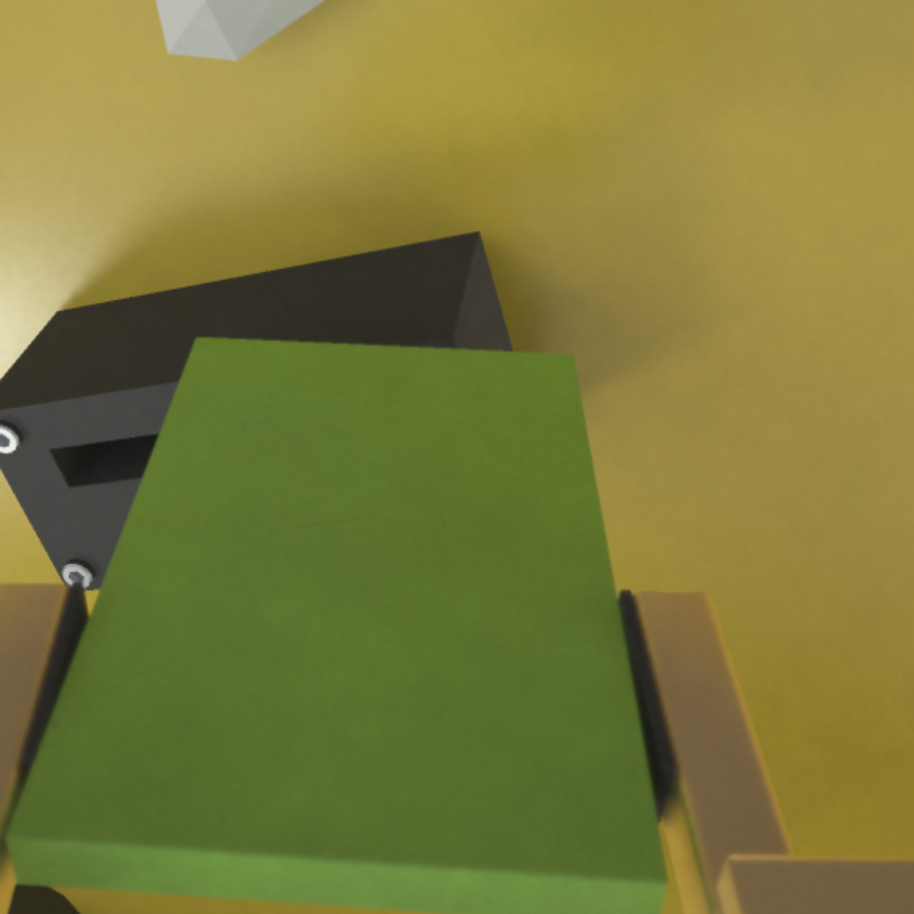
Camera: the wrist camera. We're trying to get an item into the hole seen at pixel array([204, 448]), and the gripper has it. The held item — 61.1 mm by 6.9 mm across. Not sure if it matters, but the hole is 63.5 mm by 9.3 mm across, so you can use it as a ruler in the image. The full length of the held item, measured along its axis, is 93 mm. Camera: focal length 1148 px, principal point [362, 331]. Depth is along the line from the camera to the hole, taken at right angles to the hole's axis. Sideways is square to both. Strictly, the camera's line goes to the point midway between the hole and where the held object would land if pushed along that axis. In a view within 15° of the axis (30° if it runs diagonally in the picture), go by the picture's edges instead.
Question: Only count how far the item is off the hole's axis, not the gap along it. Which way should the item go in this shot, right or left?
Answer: It should go left.
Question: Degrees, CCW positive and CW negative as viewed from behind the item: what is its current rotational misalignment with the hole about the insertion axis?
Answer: -18°
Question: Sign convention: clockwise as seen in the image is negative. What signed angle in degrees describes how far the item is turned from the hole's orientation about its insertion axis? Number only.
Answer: -18
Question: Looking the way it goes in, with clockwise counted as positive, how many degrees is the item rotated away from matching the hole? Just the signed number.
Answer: +18
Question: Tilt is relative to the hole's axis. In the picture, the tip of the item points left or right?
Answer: left
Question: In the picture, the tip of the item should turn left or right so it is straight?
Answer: right
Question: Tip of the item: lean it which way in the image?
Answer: Right
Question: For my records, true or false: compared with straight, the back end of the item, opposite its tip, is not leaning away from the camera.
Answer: True
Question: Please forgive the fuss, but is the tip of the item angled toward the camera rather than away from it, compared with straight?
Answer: No
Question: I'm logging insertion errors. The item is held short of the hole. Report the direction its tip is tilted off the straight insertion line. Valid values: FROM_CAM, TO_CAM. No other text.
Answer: FROM_CAM
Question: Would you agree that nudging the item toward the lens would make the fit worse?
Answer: Yes
